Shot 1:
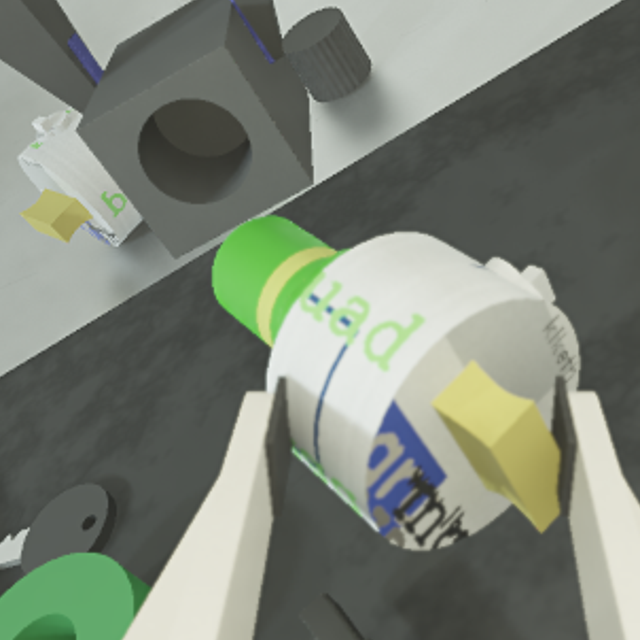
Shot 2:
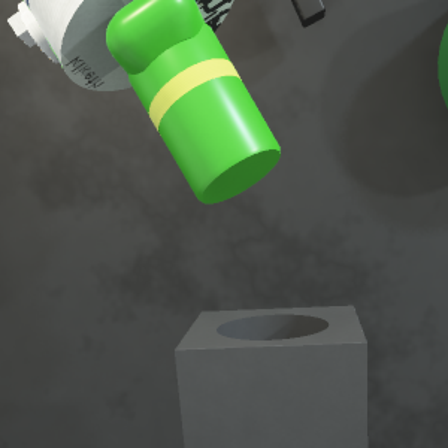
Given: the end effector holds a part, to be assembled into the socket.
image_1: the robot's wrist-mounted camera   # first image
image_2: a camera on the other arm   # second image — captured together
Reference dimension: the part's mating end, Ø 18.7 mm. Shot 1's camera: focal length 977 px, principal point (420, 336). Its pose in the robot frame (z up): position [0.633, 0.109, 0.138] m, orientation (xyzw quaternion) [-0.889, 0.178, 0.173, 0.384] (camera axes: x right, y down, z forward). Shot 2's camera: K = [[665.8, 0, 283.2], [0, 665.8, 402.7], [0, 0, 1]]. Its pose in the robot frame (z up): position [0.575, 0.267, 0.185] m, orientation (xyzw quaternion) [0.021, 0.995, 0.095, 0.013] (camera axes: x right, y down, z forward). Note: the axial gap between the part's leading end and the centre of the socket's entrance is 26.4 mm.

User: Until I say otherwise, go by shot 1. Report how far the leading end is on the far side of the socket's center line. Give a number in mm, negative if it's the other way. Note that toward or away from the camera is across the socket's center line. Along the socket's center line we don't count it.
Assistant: 7.7

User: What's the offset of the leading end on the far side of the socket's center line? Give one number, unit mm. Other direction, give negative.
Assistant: 7.7

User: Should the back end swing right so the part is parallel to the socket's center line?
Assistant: no

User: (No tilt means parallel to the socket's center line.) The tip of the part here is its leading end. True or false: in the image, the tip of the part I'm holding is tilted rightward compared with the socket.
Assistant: False
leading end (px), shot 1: (258, 265)
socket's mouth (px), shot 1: (195, 153)
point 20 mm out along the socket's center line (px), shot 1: (186, 198)
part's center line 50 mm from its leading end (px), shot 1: (445, 403)
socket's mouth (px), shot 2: (272, 326)
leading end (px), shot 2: (240, 177)
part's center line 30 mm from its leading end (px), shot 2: (162, 42)
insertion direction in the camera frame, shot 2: [0.05, 0.94, 0.33]
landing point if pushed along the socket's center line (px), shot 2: (249, 311)
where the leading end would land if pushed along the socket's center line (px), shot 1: (261, 200)

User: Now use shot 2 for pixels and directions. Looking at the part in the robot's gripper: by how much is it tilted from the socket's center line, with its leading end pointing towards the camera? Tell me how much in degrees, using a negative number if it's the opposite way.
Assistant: 18.7

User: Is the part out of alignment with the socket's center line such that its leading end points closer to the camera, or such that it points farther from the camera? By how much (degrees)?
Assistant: closer, 18.7°
